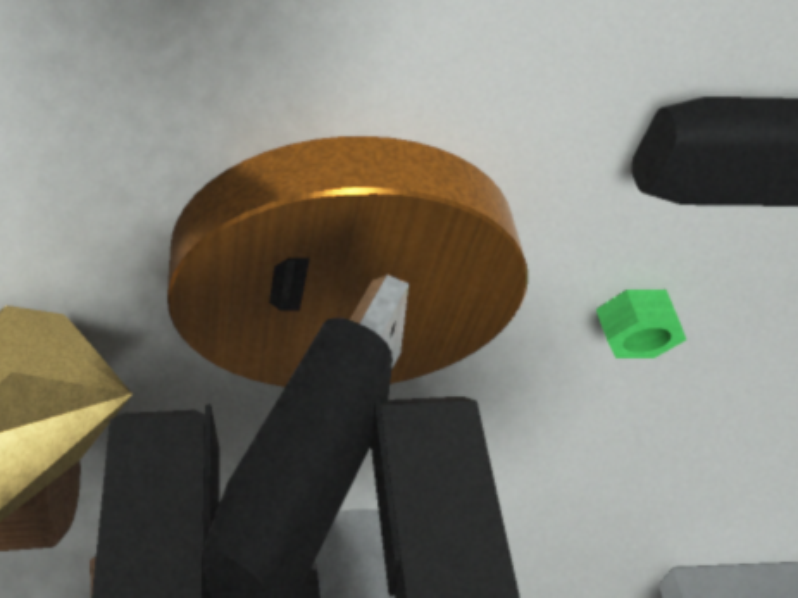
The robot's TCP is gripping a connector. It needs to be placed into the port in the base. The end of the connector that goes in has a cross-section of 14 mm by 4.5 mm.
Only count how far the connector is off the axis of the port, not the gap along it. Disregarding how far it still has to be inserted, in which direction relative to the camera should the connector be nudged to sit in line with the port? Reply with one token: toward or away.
away
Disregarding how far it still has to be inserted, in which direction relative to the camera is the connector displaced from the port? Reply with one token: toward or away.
toward
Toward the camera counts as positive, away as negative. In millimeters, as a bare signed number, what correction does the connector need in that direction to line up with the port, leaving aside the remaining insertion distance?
-20.5
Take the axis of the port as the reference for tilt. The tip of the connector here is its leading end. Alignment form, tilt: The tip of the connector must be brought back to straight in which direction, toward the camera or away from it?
The tip must be brought back 7° toward the camera.
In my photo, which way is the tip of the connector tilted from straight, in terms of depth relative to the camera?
Away from the camera
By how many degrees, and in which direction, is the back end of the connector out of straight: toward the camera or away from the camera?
7°, toward the camera
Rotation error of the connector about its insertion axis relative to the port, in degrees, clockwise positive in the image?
-7
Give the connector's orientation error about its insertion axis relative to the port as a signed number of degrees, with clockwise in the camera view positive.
-7°
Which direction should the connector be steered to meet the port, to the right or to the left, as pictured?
It should be steered to the left.
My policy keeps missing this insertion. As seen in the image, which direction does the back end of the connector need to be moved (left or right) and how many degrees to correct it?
Right, 31 degrees
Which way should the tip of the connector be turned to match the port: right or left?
Left
